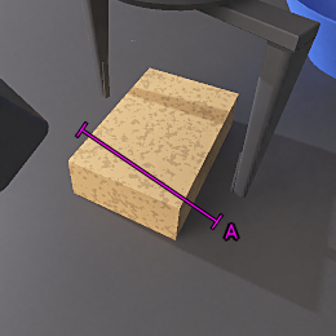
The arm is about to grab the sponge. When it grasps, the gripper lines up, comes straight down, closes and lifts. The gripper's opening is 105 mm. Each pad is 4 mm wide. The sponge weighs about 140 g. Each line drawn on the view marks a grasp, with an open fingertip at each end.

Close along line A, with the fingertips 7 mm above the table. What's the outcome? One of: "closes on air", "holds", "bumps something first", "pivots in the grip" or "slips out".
holds
